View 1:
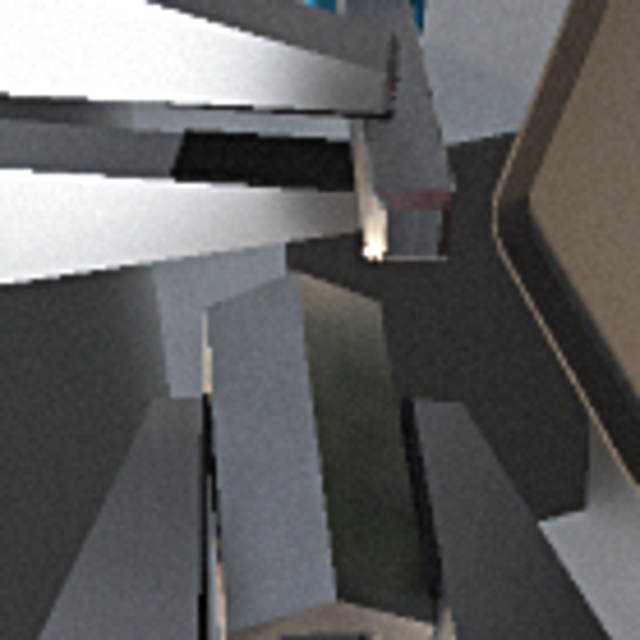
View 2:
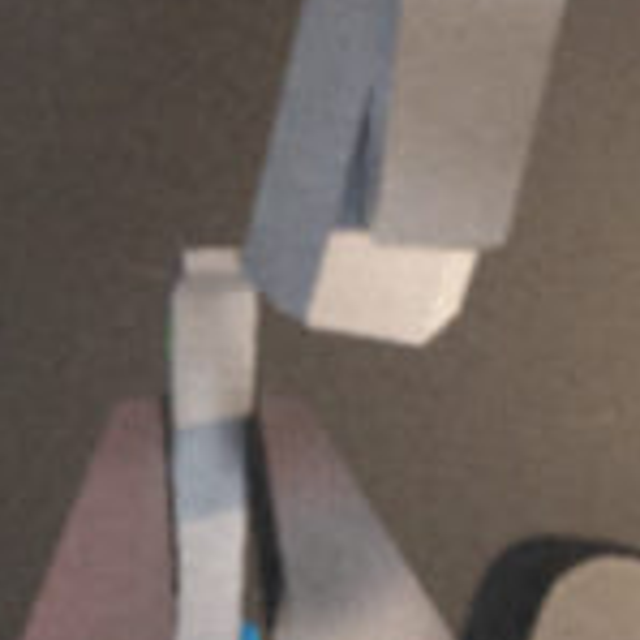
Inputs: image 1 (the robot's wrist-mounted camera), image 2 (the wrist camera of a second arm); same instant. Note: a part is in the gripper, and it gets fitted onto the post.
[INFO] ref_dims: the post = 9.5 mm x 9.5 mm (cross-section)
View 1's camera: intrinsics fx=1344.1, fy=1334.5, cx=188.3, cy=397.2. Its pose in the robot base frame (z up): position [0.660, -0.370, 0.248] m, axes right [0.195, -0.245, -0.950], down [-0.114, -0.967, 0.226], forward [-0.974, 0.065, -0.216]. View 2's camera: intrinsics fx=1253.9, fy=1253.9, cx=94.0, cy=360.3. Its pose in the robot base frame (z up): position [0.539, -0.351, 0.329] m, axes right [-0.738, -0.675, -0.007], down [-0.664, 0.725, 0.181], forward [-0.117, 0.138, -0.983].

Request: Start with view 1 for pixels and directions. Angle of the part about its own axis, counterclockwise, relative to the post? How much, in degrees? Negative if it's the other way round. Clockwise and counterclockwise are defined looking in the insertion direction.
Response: -2
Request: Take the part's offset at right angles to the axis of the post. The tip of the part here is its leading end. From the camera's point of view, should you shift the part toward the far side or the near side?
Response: The near side
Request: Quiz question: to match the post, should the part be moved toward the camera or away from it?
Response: Toward it
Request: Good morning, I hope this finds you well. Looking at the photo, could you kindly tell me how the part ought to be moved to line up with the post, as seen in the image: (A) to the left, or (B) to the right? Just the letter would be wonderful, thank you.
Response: B
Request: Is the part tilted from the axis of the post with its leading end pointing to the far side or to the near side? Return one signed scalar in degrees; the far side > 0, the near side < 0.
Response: -11
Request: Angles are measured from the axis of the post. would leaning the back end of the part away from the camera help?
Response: no
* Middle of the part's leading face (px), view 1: [289, 335]
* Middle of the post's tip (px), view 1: [412, 233]
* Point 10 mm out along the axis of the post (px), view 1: [422, 286]
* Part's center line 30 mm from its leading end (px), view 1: [313, 552]
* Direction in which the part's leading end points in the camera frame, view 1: [-0.04, -0.79, 0.61]
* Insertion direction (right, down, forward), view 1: [0.02, -0.66, 0.75]
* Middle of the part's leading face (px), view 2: [347, 295]
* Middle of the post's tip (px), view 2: [211, 261]
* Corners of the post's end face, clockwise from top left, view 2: [175, 247], [242, 246], [249, 275], [178, 276]
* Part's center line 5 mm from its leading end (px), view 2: [360, 251]
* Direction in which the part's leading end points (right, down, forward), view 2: [-0.17, 0.88, 0.44]
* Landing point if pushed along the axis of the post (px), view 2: [346, 315]
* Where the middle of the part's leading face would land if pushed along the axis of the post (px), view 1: [288, 323]
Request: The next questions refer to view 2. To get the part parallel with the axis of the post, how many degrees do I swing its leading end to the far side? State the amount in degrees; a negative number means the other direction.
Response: 5
